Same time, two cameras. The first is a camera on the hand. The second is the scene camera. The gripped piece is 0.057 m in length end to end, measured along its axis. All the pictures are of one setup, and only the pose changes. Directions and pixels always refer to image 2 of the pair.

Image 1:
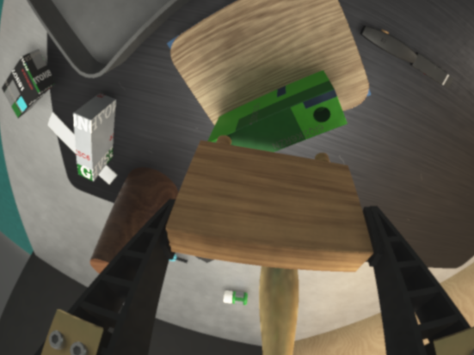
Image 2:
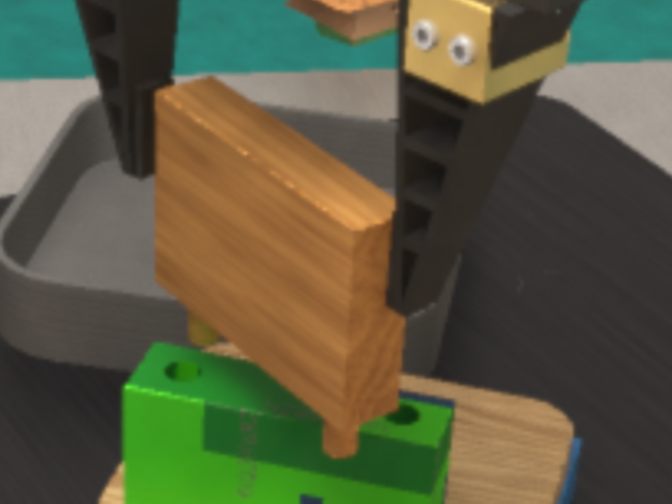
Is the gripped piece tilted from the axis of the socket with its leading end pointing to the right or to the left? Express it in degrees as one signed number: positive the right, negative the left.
+0.6

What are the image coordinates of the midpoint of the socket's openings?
[291, 392]

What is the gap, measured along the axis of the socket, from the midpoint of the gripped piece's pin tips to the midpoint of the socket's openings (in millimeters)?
2.9

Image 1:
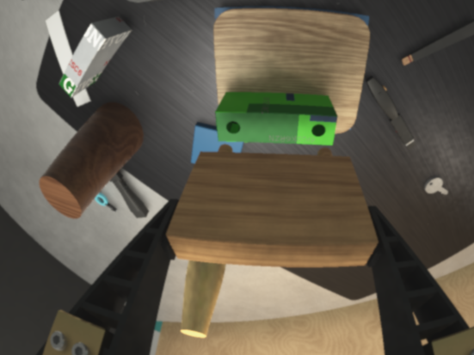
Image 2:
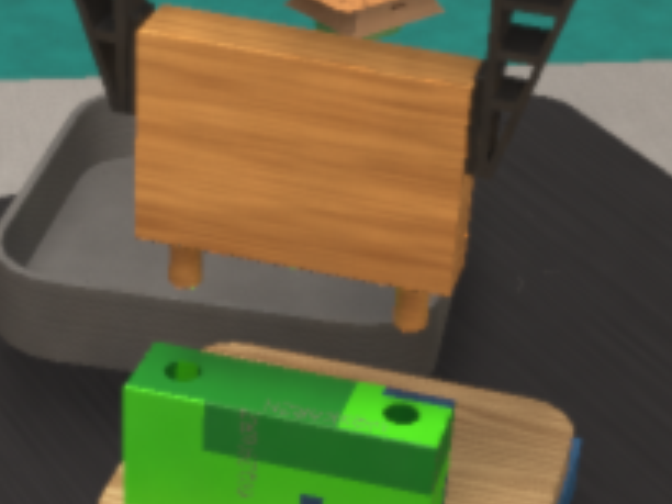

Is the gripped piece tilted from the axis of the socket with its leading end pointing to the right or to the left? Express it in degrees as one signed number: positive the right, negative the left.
0.0

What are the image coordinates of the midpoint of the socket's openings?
[291, 392]

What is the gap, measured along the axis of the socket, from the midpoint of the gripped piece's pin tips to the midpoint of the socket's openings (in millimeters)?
21.6
